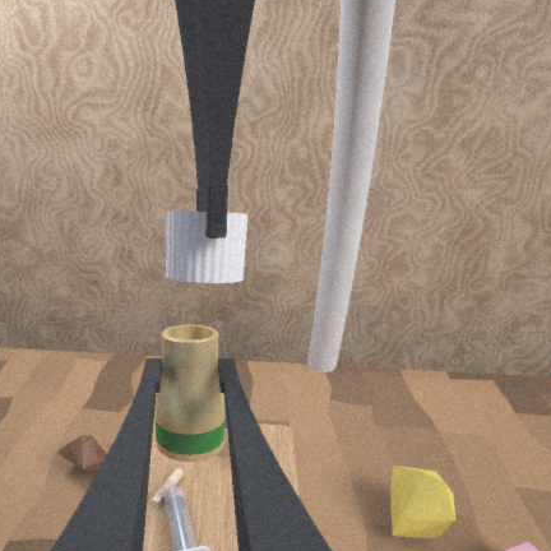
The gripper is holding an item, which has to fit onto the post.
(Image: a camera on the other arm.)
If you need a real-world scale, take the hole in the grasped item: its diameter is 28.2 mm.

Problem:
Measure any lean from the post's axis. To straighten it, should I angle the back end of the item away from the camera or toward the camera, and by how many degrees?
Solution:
Toward the camera, 3 degrees

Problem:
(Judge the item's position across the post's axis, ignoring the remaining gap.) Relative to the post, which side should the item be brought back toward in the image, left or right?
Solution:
Left

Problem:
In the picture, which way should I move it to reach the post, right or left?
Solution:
left

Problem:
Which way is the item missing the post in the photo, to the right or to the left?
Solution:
It's missing it to the right.

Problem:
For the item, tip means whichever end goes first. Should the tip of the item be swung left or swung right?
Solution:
It should be swung right.

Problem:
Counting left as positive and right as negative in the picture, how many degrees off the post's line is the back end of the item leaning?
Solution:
-2°

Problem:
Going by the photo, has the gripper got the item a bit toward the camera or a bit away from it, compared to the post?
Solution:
A bit toward the camera, 3.5 mm.
